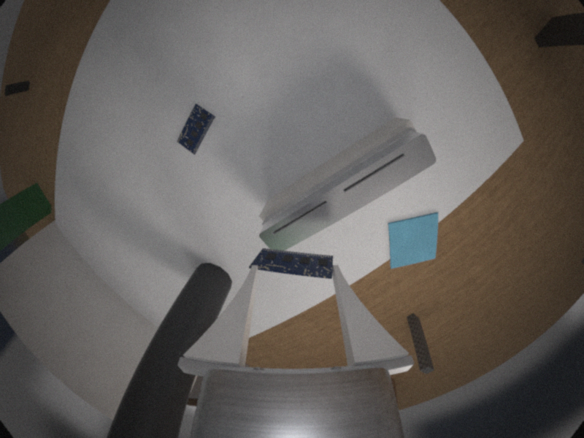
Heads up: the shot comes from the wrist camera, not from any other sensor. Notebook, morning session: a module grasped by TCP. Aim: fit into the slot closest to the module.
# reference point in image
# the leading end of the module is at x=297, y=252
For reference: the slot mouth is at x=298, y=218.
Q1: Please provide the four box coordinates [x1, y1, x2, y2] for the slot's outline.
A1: [272, 201, 326, 234]
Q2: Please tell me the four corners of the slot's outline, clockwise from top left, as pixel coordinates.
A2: x=272, y=232, x=324, y=201, x=326, y=203, x=274, y=234
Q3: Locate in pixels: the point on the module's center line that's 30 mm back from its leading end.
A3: x=290, y=269
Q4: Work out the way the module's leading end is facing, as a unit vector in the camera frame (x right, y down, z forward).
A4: [0.19, -0.27, 0.95]
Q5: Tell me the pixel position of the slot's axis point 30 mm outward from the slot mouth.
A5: x=294, y=235
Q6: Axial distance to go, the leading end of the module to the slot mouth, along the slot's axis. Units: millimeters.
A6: 29.7 mm
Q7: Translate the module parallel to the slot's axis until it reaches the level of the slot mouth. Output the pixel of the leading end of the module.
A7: x=300, y=234
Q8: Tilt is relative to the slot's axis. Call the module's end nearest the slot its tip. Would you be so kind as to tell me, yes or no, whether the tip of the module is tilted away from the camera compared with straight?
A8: Yes
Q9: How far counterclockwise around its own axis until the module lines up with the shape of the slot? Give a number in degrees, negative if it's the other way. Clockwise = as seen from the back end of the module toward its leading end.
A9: +37
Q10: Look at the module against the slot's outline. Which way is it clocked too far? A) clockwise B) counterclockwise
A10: A
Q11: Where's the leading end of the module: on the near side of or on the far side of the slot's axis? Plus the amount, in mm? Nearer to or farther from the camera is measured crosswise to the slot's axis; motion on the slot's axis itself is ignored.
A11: Far side, 16.8 mm
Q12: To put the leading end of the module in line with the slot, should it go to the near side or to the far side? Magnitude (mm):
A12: Near side, 16.8 mm
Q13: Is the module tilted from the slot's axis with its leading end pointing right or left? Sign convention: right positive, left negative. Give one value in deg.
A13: +5
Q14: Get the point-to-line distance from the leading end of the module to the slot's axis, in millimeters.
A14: 17.5 mm
